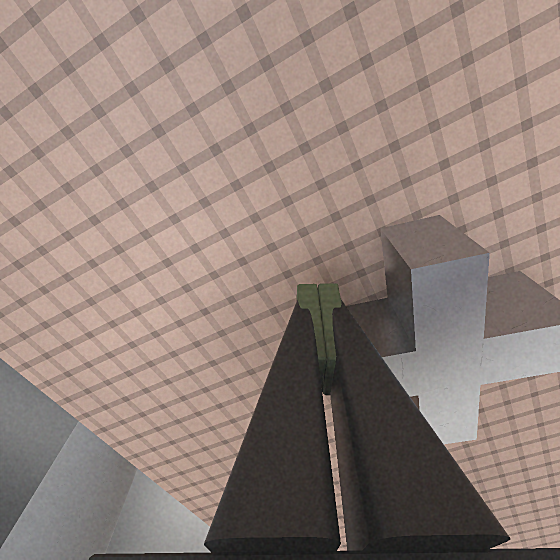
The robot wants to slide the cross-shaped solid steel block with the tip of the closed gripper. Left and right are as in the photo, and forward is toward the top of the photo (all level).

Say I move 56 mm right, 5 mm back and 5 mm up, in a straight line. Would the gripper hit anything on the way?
Yes

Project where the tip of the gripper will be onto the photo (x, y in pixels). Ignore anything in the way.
[497, 325]

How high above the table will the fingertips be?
34 mm
